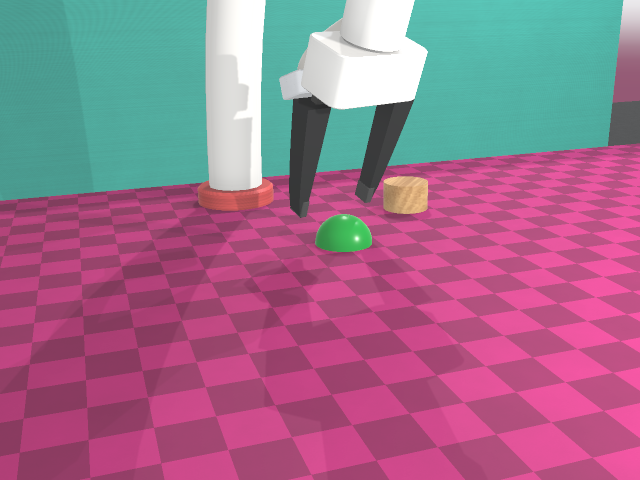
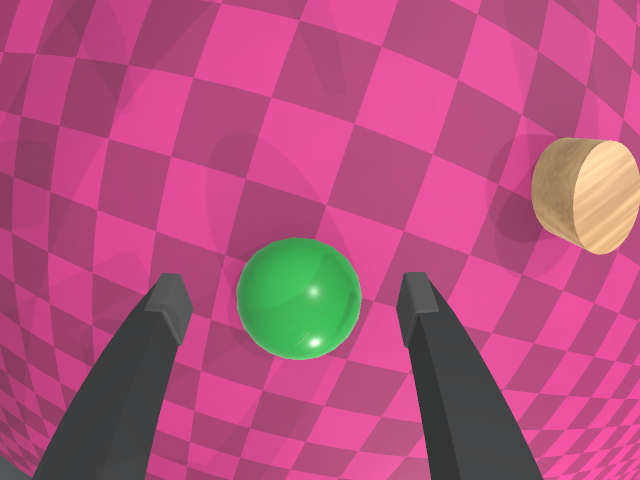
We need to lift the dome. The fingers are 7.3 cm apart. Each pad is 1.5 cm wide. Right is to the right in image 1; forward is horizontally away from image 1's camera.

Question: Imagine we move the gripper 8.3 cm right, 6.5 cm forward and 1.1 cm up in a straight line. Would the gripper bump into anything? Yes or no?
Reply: No
